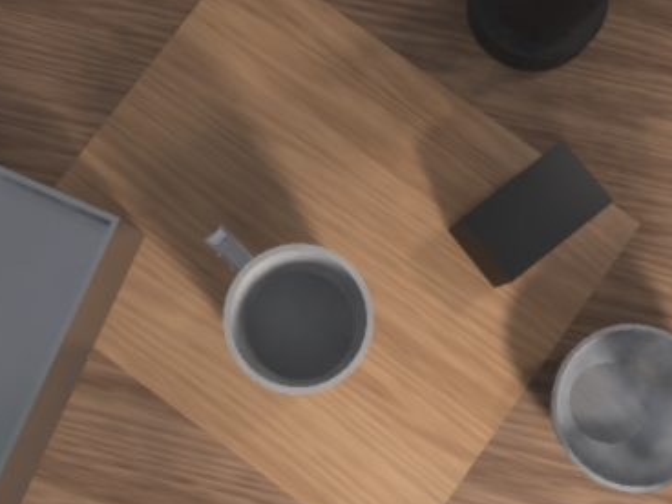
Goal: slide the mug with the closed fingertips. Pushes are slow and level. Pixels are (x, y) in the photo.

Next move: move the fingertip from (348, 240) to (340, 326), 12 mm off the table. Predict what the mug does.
It slides, and turns clockwise by about 35° (seen from above).

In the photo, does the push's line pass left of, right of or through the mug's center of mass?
Right of it

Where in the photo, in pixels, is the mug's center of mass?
(292, 315)

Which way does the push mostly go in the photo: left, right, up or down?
down
